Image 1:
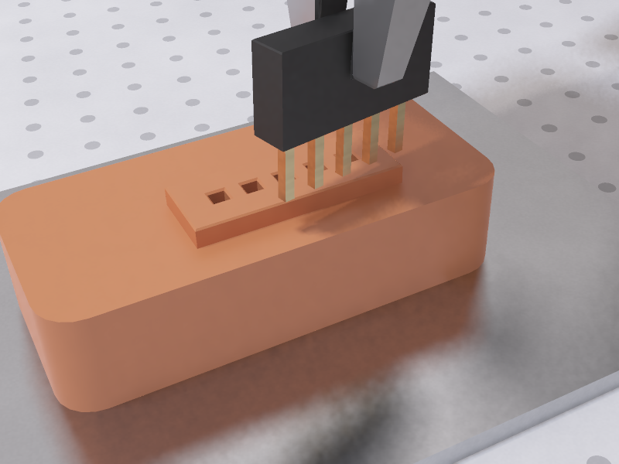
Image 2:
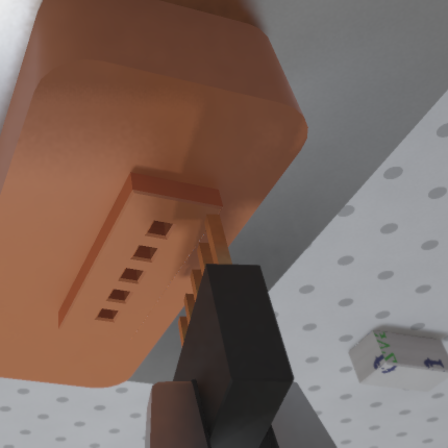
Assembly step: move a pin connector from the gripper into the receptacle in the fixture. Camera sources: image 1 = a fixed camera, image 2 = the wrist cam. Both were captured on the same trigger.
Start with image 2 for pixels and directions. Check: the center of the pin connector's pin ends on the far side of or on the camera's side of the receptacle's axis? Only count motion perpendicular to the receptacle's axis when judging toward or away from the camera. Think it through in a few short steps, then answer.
Image 2: leading end at (196, 273), receptacle at (132, 276)
Image 1: leading end at (342, 172), receptacle at (284, 175)
Let g be the gap along the axis, d the offset away from image 2's camera, and s the offset to the right in image 2
s ≈ 13.3 mm
In image 2 it looks 0.6 mm out along the axis: 0.83 g + 0.56 d - 0.03 s = 0.6
In image 1 it looks 0.0 mm out along the axis: 0.84 g - 0.43 d - 0.34 s = 0.0
Solving: g = 3.6 mm, d = -3.5 mm
Answer: Camera's side

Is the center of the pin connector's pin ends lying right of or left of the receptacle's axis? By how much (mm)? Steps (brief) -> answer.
Leading end at (196, 273), receptacle at (132, 276)
Gap along the axis ≈ 3.6 mm
Pushed straight in, it lands at (193, 258)
Its miss has a component of 63.7 px right
Scale that way ≈ 4.78 px/mm
Offset = 63.7 / 4.78 = 13.3 mm
Answer: Right, 13.3 mm

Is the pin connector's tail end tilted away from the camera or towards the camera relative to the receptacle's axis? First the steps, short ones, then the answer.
If it were straight, the pin connector would be seen about 56° from end-on
It's seen about 53° from end-on
Its tail end leans 56 - 53 = 3° towards the camera, so its leading end points away from the camera
Answer: Towards

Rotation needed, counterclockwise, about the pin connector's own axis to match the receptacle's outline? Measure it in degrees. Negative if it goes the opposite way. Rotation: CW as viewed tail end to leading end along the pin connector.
-14

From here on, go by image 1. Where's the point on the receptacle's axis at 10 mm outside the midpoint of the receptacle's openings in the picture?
(282, 137)

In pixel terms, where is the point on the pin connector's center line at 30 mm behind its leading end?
(347, 42)

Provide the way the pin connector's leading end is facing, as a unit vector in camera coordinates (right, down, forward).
[-0.01, 0.83, 0.56]

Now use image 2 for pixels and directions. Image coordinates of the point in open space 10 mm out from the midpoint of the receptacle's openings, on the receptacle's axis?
(136, 318)

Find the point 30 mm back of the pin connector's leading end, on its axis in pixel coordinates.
(226, 419)

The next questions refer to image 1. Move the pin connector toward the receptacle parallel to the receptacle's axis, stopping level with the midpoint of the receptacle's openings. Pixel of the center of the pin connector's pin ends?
(343, 186)

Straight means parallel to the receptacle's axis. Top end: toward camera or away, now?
away

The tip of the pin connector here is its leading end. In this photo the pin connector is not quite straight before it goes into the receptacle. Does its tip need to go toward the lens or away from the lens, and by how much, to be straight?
Away from the lens, 3°
